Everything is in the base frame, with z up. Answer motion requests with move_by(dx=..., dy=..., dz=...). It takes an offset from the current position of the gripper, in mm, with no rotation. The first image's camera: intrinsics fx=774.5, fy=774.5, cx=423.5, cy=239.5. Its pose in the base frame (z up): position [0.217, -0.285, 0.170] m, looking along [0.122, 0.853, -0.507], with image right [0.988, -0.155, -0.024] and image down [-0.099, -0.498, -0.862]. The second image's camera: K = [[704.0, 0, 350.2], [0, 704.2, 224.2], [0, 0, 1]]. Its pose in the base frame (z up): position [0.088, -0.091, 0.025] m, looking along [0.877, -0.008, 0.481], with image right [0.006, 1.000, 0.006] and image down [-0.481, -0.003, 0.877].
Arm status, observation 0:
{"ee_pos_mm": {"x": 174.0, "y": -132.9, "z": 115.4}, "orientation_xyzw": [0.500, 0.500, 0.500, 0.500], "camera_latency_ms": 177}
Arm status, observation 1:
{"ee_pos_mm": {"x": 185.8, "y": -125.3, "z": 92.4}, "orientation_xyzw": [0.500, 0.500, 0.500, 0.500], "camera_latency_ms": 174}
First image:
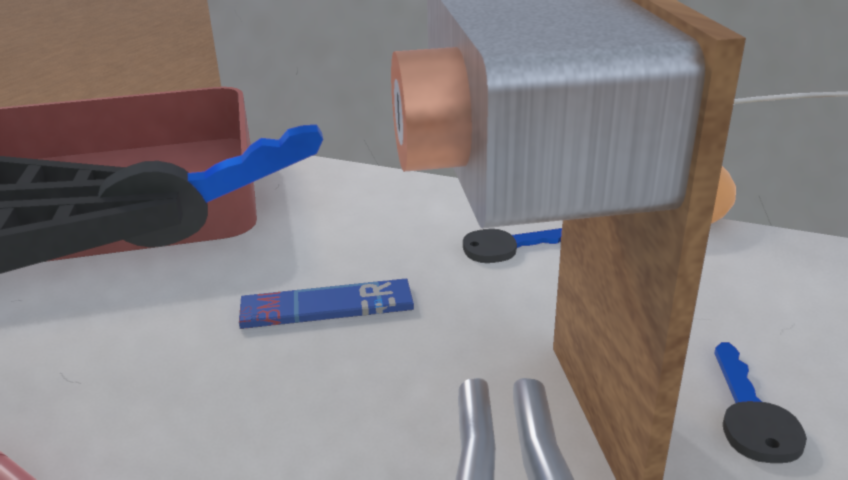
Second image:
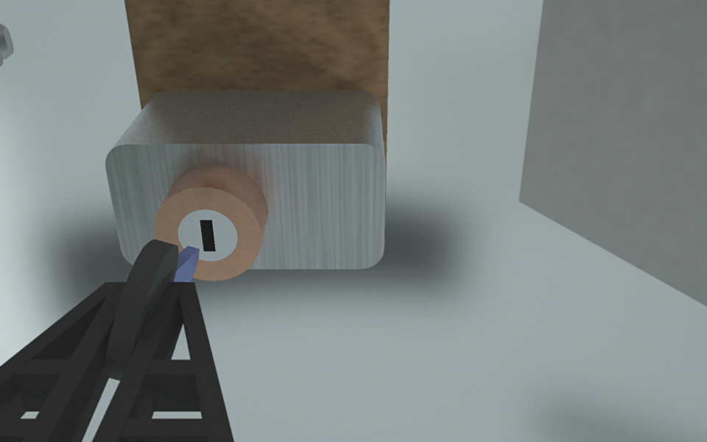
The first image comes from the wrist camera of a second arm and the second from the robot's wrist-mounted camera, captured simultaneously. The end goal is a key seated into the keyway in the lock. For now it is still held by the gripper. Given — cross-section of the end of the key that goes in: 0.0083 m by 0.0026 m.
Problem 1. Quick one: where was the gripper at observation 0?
{"x": 174.0, "y": -132.9, "z": 115.4}
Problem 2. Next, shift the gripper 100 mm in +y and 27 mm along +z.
move_by(dx=0.0, dy=100.0, dz=27.0)
